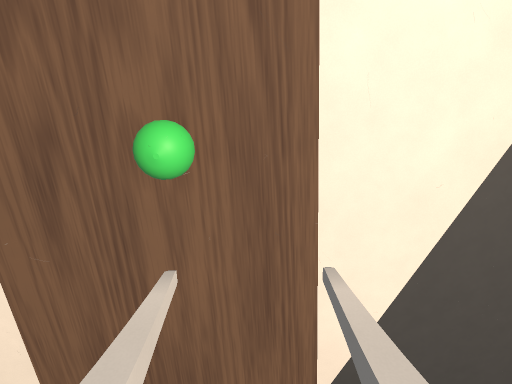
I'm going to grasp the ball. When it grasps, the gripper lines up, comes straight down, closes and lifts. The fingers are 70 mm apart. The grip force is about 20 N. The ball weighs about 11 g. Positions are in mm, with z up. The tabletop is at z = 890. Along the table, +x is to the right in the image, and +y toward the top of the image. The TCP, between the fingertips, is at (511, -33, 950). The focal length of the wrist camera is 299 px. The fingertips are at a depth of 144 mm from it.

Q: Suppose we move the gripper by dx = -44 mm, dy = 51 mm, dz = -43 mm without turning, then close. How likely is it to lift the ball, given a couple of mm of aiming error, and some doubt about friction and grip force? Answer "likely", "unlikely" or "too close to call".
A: likely

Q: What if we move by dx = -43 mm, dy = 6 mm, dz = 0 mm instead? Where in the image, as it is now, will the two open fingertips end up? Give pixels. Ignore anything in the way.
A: (83, 267) and (232, 264)

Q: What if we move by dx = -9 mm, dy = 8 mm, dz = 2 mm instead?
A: (155, 263) and (306, 260)
